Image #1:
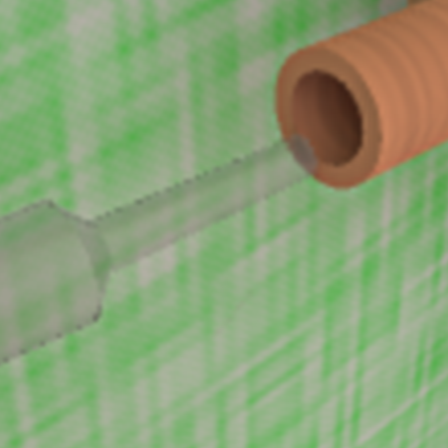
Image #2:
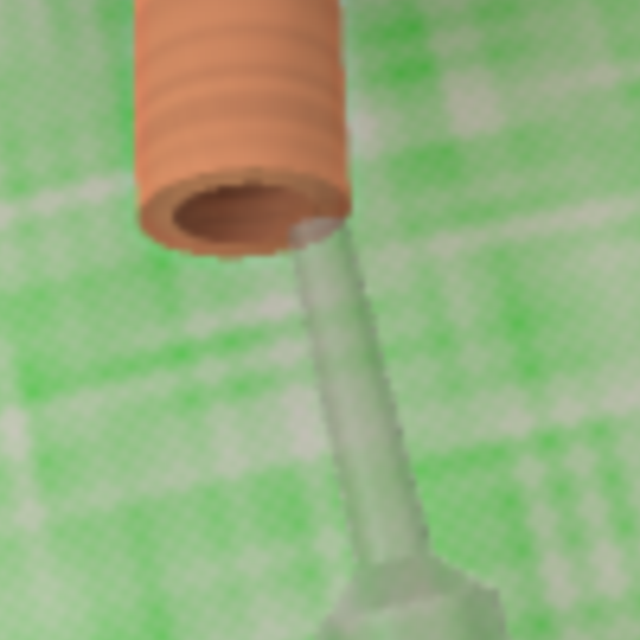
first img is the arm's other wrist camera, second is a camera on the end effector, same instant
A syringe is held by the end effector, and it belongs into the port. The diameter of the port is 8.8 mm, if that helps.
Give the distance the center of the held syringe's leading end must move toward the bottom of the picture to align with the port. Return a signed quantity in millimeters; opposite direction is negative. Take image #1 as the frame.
-2.1
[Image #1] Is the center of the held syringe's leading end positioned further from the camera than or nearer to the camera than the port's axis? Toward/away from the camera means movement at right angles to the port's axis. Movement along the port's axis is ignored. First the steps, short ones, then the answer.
Image #1: tip at (304, 154), port at (326, 118)
Image #2: tip at (317, 227), port at (244, 214)
Let g be the gap along the axis, d the offset away from image #1's camera, and s the offset downward in image #1
s ≈ 2.1 mm
In image #1 it looks 3.1 mm out along the axis: 0.74 g + 0.68 d - 0.01 s = 3.1
In image #2 it looks 4.4 mm across the axis (right is positive): 0.73 d + 0.68 s = 4.4
Solving: g = 0.5 mm, d = 4.1 mm
So: further
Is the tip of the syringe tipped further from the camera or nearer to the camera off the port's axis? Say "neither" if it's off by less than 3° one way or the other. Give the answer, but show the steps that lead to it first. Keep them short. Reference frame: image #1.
Tip at (304, 154)
20 mm back along its center line: (115, 240)
If it were straight, that would be at (136, 228)
The difference has a component of 28.3 px further from the camera
At about 6.51 px/mm, that's 28.3 / 6.51 = 4.3 mm
Its rear end leans asin(4.3 / 20) = 12° that way, so its tip points nearer to the camera
So: nearer
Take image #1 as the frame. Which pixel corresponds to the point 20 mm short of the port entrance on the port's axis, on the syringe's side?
(157, 190)
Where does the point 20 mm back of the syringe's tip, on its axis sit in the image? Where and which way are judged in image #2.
(389, 536)
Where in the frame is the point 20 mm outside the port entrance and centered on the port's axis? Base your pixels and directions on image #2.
(258, 524)
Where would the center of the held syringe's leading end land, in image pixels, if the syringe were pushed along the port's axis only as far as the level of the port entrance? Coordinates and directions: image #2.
(317, 219)
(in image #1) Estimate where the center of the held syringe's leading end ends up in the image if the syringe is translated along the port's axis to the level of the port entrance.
(308, 152)
